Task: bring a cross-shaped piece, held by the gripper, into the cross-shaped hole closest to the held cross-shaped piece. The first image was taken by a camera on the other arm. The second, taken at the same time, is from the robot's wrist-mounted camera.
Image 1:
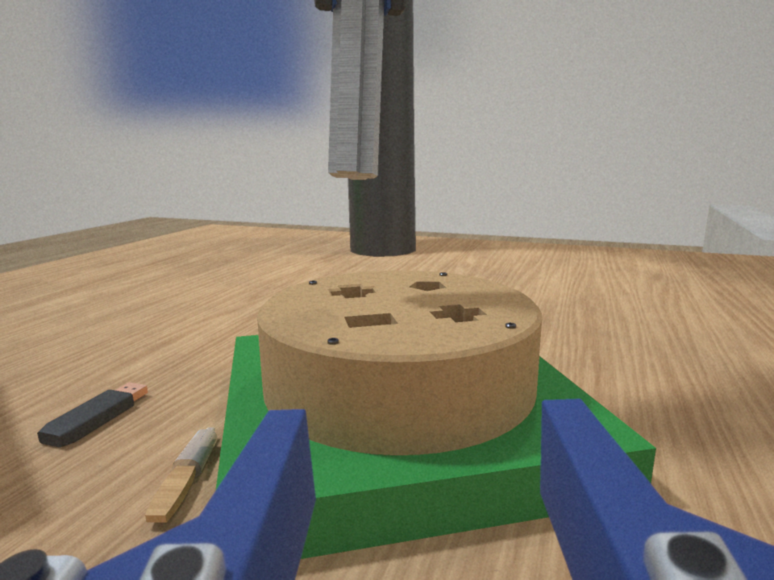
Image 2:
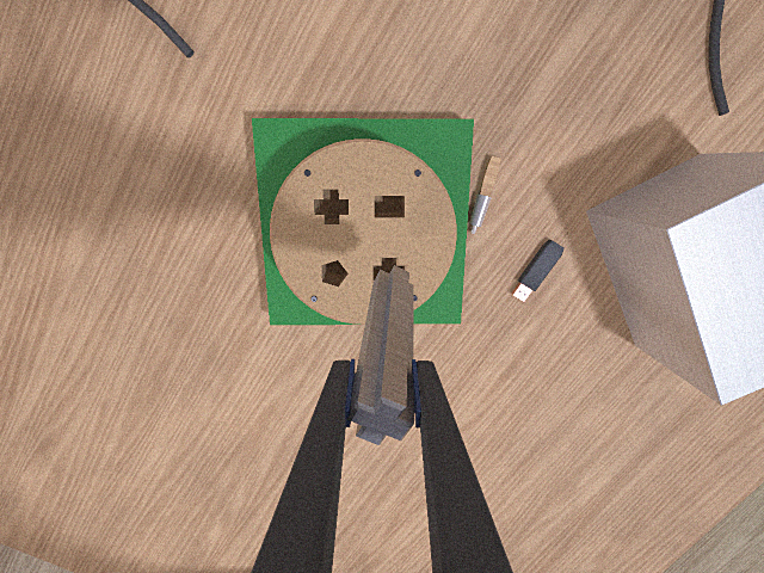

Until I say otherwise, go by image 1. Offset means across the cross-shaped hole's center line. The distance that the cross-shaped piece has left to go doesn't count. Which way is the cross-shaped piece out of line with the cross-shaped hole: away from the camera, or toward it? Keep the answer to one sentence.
It is out of line toward the camera.

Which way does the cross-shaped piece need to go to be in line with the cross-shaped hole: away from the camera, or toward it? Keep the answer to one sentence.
It needs to go away from the camera.

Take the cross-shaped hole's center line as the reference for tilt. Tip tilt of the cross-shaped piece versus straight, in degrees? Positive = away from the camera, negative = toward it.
-11.4°

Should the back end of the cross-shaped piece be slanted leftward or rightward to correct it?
It should be slanted leftward.

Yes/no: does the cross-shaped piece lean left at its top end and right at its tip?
no

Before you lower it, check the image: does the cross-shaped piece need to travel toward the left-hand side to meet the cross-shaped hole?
Yes
